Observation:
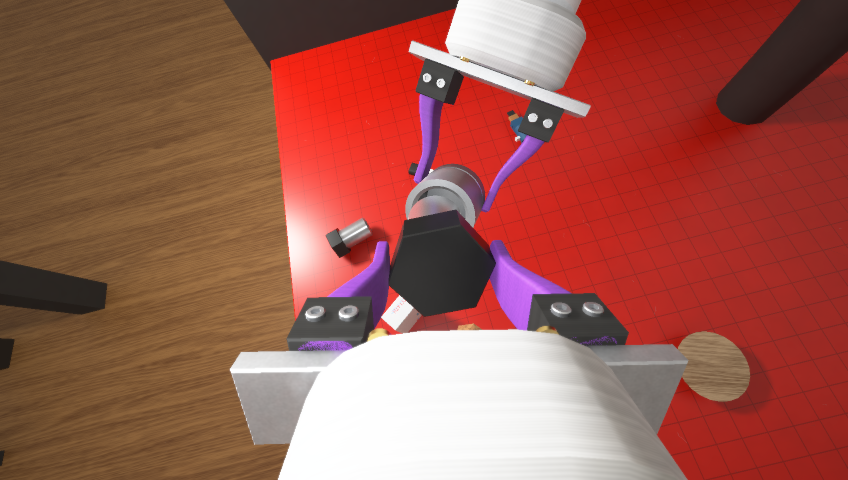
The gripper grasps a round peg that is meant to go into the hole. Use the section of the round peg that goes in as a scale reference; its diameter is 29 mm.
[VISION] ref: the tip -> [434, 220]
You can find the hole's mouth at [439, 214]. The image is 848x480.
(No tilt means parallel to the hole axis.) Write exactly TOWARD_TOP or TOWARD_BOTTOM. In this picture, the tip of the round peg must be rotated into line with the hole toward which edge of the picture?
TOWARD_TOP
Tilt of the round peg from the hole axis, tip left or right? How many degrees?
Left, 19°
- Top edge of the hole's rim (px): [439, 189]
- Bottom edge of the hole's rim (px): [438, 237]
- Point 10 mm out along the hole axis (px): [434, 221]
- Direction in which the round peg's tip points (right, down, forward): [-0.02, -0.42, 0.91]
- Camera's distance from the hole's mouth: 19.1 cm
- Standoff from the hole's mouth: 8.4 mm
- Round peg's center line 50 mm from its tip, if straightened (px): [400, 267]
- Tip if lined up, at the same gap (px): [434, 220]
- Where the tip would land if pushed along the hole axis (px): [439, 214]
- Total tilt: 20°
